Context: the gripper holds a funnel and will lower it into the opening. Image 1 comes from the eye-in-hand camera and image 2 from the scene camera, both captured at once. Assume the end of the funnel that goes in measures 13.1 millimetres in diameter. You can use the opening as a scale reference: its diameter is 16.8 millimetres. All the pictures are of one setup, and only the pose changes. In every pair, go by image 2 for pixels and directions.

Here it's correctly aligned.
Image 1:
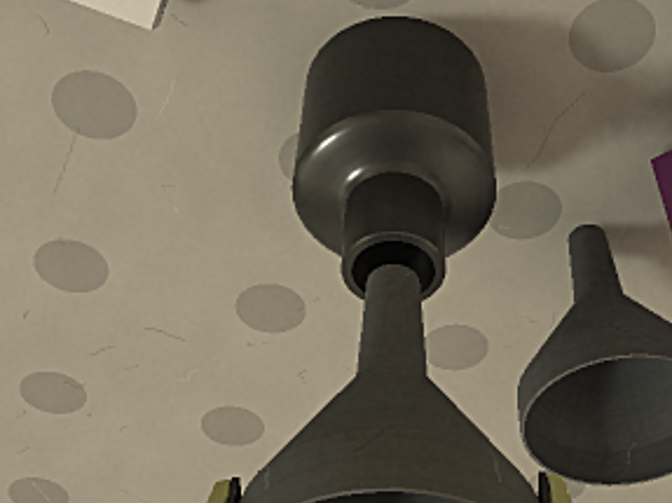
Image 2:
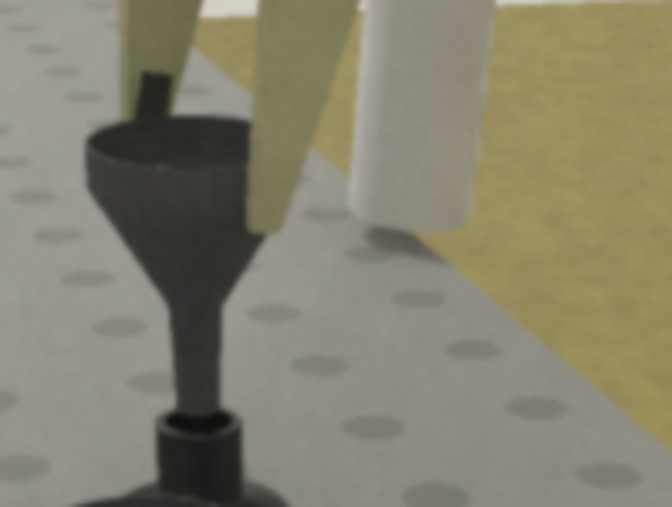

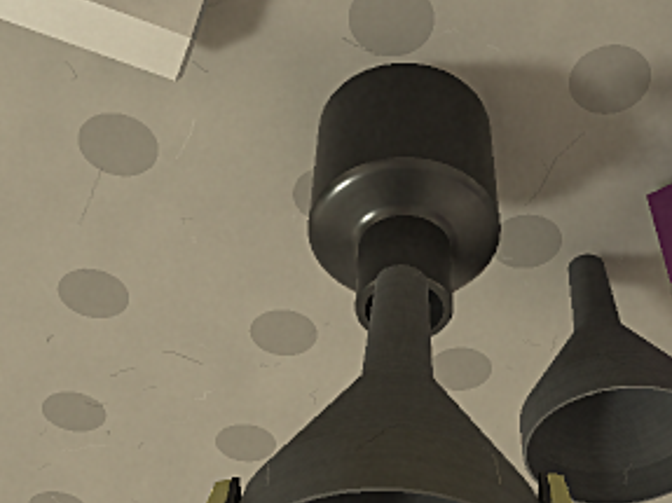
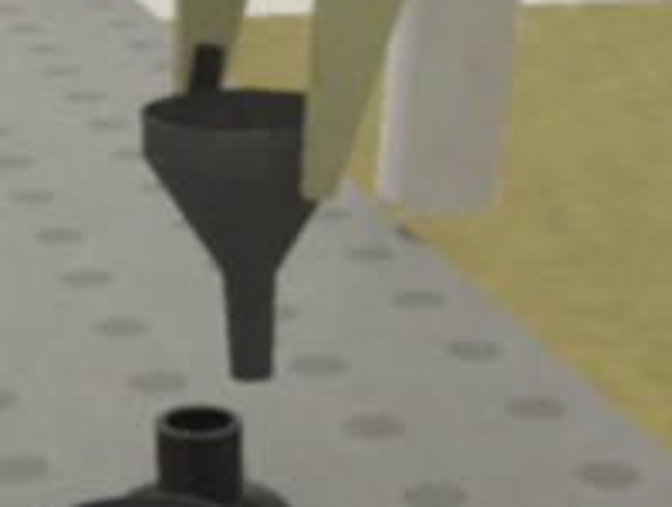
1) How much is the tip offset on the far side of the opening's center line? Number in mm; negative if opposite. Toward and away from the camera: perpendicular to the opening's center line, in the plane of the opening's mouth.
8.7
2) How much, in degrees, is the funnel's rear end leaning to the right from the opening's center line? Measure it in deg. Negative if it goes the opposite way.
-1
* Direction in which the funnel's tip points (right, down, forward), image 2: [-0.02, 0.91, 0.42]

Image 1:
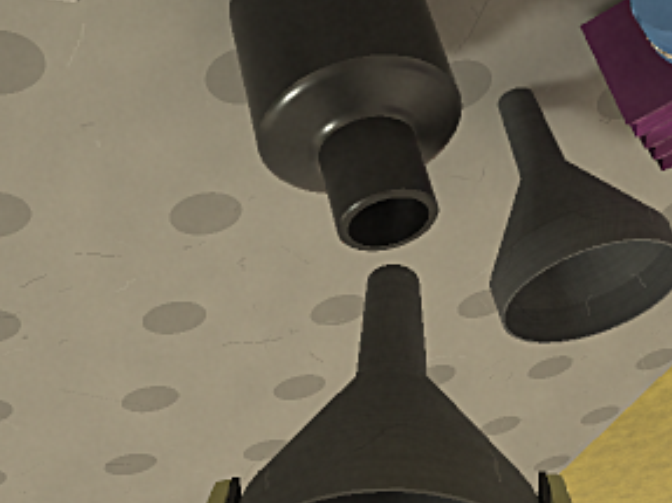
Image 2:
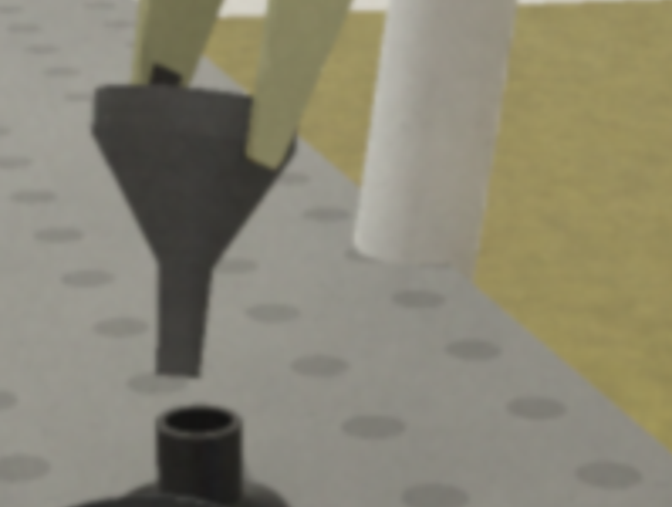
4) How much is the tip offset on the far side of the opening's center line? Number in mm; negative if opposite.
-0.7
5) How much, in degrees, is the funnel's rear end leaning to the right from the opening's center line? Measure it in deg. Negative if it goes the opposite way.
6
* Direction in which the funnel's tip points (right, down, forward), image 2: [-0.08, 0.99, 0.09]
